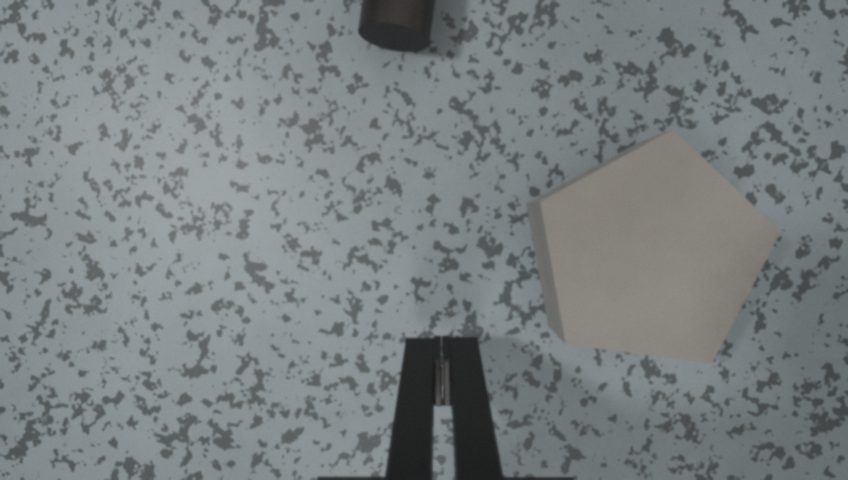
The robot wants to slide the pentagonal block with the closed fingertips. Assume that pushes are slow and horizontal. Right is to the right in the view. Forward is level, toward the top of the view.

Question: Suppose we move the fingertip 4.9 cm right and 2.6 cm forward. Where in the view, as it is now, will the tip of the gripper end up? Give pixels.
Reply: (612, 268)

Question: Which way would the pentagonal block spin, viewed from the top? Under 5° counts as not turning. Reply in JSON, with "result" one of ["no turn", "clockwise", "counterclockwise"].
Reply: {"result": "no turn"}

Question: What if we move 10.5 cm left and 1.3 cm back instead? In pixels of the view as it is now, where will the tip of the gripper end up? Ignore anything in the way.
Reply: (92, 394)

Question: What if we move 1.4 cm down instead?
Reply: (441, 342)

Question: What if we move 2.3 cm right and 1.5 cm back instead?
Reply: (521, 409)
